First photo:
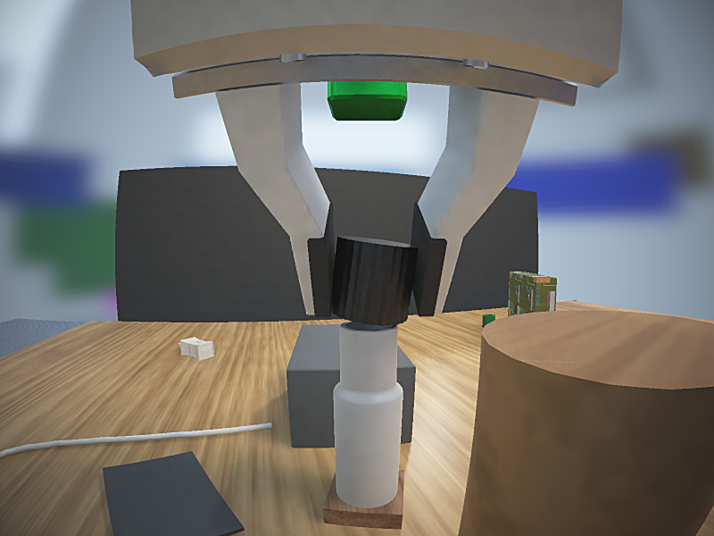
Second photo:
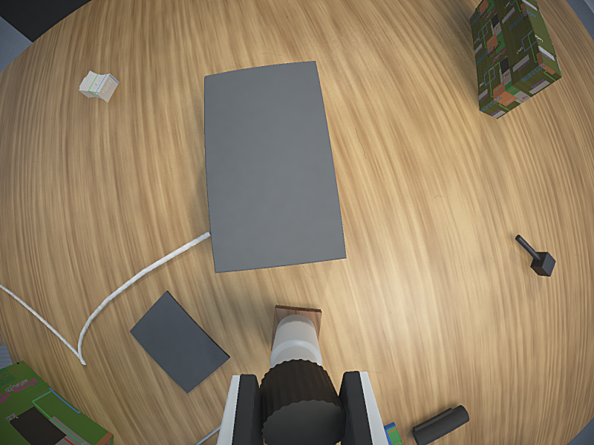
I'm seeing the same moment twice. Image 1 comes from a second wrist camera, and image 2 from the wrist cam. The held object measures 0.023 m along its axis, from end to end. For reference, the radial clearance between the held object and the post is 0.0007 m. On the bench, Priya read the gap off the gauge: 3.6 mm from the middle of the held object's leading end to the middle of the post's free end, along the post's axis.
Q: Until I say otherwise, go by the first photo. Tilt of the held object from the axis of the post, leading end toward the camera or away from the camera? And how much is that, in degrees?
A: 6° away
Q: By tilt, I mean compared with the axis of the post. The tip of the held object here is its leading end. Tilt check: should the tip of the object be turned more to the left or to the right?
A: right
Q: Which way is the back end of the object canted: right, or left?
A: It's canted right.
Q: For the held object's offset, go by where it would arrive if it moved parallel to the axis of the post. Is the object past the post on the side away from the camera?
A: Yes
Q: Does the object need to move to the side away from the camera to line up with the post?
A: No
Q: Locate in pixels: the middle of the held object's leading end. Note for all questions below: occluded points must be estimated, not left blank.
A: (368, 312)
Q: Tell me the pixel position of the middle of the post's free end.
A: (368, 324)
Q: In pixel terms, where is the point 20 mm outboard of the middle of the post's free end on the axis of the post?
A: (368, 261)
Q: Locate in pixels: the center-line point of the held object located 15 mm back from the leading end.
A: (374, 266)
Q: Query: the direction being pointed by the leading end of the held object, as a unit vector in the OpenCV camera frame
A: [-0.13, 0.98, 0.14]
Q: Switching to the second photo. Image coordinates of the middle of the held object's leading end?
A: (295, 387)
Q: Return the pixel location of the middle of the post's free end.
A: (295, 387)
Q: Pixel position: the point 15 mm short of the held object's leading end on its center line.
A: (301, 414)
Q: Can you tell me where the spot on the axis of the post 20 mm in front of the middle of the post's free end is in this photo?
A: (295, 417)
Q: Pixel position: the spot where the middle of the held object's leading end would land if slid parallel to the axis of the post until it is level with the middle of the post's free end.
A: (295, 383)
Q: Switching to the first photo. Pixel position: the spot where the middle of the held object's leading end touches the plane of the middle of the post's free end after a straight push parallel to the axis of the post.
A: (368, 323)
